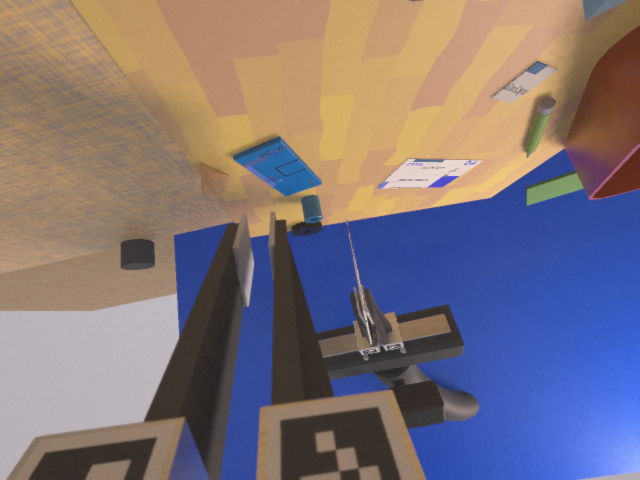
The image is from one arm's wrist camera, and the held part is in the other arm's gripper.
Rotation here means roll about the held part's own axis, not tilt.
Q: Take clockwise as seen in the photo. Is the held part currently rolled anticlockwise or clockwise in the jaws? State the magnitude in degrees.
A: Clockwise, 2°
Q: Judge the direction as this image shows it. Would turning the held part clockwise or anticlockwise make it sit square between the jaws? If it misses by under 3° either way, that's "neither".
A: neither
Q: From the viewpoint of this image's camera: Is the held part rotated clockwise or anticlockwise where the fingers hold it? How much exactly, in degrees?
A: Clockwise, 2°
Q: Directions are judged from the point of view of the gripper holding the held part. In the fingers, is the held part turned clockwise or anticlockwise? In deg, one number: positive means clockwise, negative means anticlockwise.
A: -2
